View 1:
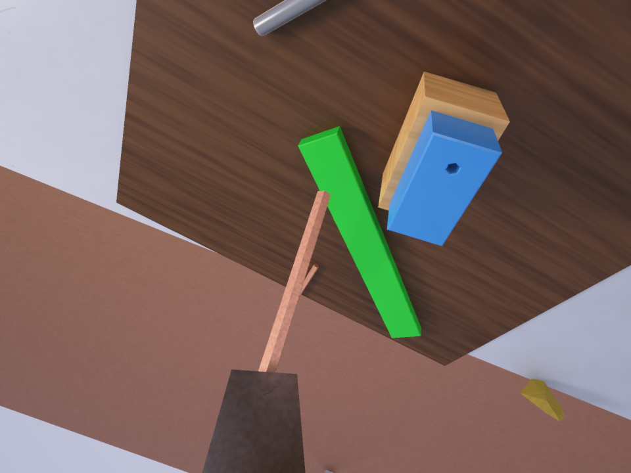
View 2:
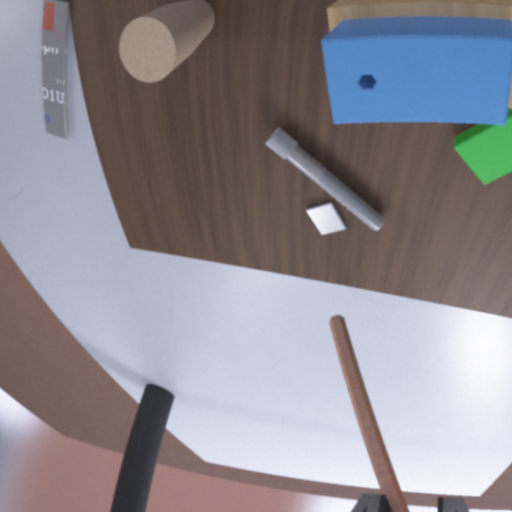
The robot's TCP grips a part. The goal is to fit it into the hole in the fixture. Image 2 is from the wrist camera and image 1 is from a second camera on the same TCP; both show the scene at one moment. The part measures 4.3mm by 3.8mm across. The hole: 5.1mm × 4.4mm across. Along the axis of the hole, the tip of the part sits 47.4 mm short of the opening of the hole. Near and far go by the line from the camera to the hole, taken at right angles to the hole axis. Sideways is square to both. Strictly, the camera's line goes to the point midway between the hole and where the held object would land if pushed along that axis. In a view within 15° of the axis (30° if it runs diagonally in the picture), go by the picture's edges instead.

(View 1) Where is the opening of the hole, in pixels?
x=452, y=169
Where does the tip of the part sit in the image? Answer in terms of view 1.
x=324, y=194
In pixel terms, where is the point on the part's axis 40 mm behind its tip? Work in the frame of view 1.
x=280, y=331
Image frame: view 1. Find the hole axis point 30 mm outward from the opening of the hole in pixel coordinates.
x=459, y=215
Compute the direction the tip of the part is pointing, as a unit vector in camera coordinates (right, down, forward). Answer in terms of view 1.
[0.27, -0.87, 0.40]
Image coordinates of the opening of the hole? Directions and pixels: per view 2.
x=367, y=82
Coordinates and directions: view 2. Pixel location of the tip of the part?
x=336, y=319
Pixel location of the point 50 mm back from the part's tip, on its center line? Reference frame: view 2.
x=394, y=499
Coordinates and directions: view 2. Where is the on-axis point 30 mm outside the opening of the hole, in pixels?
x=338, y=135
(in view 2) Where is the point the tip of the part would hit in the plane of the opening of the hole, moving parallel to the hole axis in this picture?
x=366, y=204
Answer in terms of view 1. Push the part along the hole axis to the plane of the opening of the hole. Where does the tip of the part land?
x=347, y=125
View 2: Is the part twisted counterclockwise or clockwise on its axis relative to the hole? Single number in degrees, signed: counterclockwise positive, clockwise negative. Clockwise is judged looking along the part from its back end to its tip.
2.5
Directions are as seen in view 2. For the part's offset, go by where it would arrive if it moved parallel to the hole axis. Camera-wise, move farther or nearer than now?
Nearer
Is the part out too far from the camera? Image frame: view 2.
Yes
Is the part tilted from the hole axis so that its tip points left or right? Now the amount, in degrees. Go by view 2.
Left, 21.7 degrees
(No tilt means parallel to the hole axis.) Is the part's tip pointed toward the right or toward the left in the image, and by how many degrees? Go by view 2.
Toward the left, 21.7°
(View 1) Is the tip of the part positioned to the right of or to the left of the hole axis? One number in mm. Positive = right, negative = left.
-41
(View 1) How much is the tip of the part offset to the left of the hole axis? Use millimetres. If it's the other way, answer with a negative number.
41
